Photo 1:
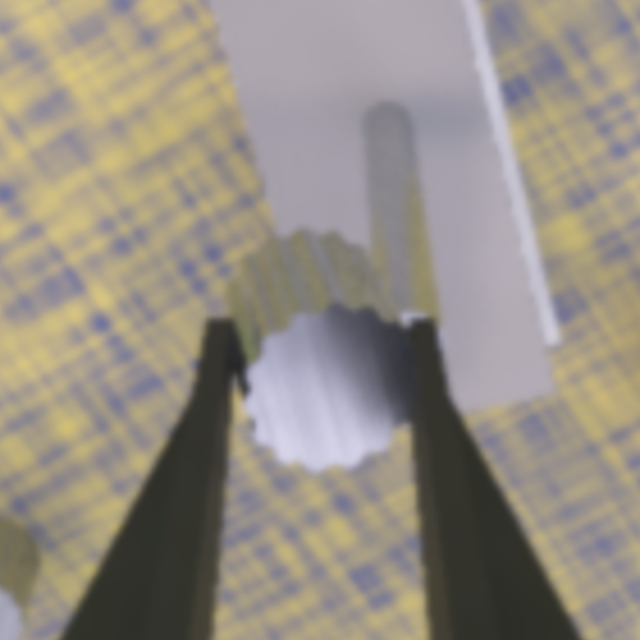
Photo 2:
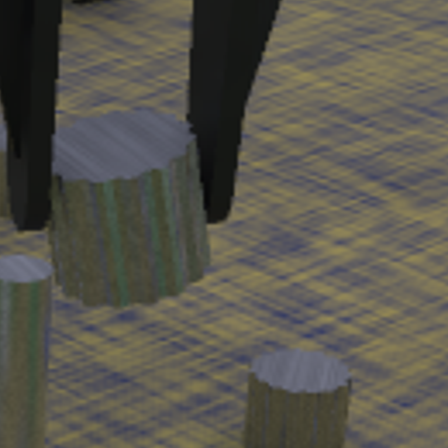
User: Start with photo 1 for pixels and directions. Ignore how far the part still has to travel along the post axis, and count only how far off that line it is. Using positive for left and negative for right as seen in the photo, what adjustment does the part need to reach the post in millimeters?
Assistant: -10.6 mm
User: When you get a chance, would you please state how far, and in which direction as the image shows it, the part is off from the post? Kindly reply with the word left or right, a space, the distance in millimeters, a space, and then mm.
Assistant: left 10.6 mm
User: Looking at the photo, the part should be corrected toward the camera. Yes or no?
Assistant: No
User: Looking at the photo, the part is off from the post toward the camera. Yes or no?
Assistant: Yes
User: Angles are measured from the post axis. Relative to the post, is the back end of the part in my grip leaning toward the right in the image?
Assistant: Yes
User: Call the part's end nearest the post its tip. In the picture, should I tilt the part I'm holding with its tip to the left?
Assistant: No
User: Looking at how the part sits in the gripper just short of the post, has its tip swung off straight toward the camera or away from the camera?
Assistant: Its tip has swung 2° away from the camera.
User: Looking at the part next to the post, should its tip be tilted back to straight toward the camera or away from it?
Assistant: Its tip should be tilted back toward the camera.
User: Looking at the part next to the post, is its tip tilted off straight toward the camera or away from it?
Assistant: Its tip is tilted off away from the camera.
